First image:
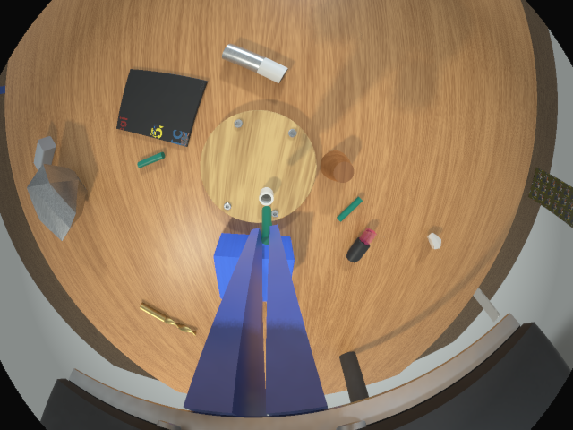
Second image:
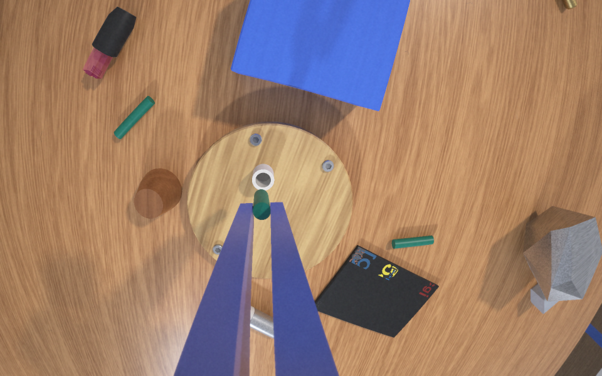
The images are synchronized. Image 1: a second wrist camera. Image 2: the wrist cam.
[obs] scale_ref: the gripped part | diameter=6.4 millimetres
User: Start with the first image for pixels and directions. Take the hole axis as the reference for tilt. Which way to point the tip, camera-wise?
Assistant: Away from the camera.

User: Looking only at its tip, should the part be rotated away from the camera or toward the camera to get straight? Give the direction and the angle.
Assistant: Away from the camera, 10°

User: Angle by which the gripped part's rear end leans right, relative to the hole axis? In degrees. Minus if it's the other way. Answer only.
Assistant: +1

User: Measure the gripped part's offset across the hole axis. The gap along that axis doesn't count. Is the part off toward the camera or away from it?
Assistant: toward

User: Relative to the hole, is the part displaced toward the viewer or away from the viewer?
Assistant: Toward the viewer
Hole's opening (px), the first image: (266, 198)
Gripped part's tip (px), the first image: (266, 209)
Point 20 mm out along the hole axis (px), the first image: (265, 210)
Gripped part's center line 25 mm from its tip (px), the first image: (266, 234)
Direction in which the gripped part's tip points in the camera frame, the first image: [-0.09, -0.62, 0.78]
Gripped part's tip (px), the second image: (261, 196)
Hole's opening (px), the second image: (263, 180)
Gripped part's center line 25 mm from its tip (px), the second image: (261, 208)
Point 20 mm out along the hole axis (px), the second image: (262, 193)
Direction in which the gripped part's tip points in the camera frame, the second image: [-0.12, -0.15, 0.98]
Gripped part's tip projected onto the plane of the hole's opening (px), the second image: (261, 181)
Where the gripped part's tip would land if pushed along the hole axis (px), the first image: (267, 197)

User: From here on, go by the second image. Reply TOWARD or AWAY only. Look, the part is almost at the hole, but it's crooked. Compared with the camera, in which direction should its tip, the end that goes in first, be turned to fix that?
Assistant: TOWARD
